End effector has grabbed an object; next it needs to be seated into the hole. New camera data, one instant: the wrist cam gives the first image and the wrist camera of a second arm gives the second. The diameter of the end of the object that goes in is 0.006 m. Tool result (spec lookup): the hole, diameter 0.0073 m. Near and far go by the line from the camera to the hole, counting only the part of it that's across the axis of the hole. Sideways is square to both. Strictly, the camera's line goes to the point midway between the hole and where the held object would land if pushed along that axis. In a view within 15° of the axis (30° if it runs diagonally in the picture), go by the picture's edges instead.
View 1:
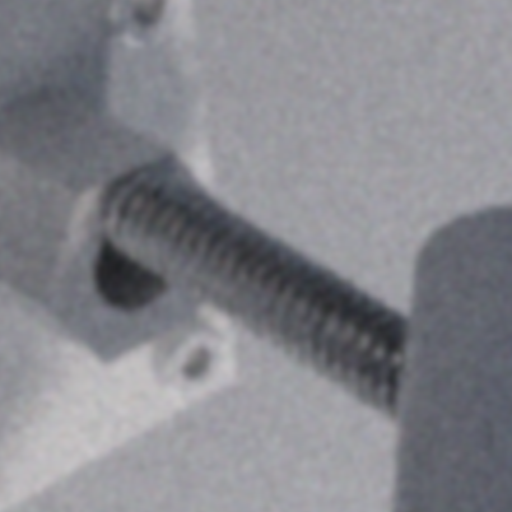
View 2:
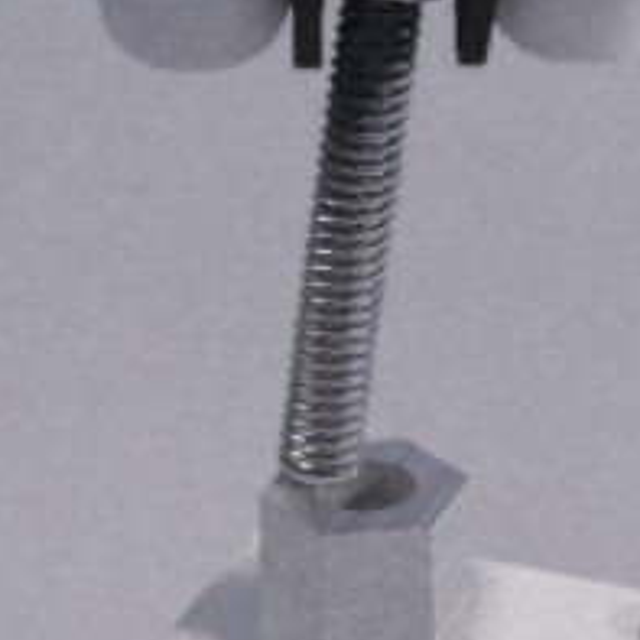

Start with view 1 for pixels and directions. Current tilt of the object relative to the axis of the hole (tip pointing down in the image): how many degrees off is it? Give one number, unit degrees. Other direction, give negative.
-2
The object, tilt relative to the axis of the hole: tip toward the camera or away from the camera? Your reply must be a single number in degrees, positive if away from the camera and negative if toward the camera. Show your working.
If it were straight, the object would be seen about 44° from end-on
It's seen about 52° from end-on
Its back end leans 52 - 44 = 8° away from the camera, so its tip points toward the camera
Answer: -8
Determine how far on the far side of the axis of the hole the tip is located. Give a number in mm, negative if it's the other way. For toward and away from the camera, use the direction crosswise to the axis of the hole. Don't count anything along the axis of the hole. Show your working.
View 1: tip at [141, 209], hole at [140, 258]
View 2: tip at [317, 466], hole at [365, 485]
Let g be the gap along the axis, d the offset away from view 1's camera, and s the offset downward in view 1
s ≈ -2.8 mm
In view 1 it looks -1.5 mm out along the axis: 0.7 g + 0.71 d + 0.01 s = -1.5
In view 2 it looks -3.4 mm across the axis (right is positive): 0.94 d + 0.34 s = -3.4
Solving: g = 0.5 mm, d = -2.6 mm
Answer: -2.6
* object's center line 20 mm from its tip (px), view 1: [371, 350]
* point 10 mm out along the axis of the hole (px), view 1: [239, 315]
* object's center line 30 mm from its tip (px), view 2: [372, 65]
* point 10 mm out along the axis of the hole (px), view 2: [363, 353]
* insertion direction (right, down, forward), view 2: [0.01, 0.97, 0.23]
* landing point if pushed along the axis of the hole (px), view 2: [317, 473]
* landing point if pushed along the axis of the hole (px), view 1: [136, 207]
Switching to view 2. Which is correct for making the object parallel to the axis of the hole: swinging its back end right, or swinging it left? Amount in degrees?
left, 8°
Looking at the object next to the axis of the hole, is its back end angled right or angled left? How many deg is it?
right, 8°
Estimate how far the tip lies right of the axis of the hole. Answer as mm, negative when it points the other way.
-3.4
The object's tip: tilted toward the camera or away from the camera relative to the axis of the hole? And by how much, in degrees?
0°
